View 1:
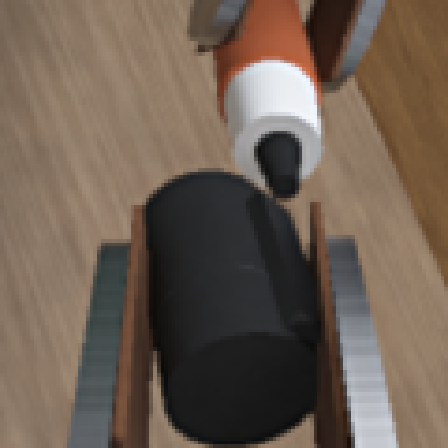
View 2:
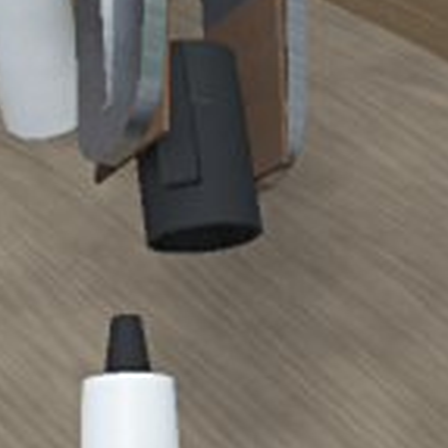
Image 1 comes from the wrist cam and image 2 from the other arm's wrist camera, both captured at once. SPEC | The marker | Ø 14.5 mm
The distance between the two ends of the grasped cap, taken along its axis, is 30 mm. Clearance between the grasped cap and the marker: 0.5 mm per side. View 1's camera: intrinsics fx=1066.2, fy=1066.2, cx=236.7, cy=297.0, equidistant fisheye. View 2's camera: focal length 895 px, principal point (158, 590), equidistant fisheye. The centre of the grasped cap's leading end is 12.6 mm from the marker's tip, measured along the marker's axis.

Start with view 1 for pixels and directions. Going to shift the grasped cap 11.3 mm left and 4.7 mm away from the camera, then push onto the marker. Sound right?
Not yet. That move goes the wrong way. Tilt the grasped cap's rear end 6° left, pivoting on its leading end. Shift the grasped cap 11.3 mm right and 4.7 mm away from the camera. Then slide it straight on.
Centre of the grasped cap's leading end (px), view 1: (203, 225)
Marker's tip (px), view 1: (284, 188)
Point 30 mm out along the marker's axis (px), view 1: (309, 334)
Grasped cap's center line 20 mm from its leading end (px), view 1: (228, 329)
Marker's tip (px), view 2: (126, 317)
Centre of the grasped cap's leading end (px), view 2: (204, 239)
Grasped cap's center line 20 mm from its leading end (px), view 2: (188, 120)
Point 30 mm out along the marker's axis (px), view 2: (121, 132)
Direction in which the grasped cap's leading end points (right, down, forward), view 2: [0.12, 0.98, 0.13]
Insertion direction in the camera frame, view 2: [0.03, 1.00, 0.08]
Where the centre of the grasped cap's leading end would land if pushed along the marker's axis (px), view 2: (208, 318)
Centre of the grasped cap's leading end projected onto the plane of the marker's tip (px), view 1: (200, 170)
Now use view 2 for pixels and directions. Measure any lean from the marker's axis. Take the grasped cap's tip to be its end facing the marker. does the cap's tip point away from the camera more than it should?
yes
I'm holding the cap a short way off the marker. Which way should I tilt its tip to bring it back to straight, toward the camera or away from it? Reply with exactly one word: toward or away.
toward
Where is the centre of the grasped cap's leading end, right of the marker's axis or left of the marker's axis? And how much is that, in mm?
12.0 mm right
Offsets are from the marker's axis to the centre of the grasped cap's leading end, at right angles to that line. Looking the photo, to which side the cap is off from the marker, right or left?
Right
